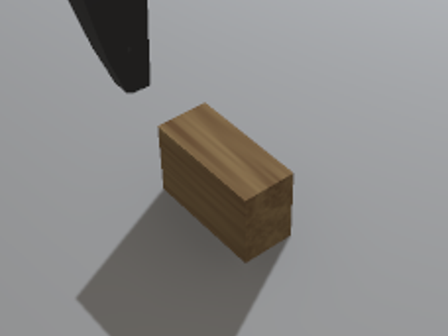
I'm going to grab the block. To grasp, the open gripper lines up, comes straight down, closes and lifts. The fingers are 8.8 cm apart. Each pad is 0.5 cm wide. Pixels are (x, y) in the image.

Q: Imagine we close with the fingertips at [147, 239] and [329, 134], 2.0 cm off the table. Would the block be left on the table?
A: No.
